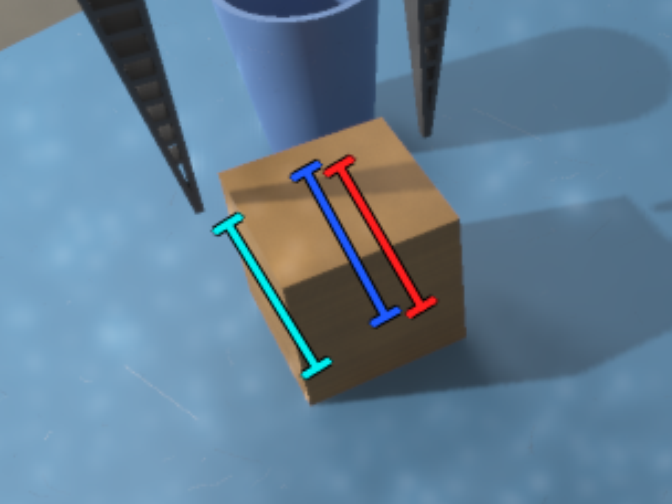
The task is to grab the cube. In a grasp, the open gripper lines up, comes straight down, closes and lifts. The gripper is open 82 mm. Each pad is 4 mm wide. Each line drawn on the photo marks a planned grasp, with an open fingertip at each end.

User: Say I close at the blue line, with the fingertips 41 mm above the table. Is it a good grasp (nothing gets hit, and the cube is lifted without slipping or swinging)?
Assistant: Yes
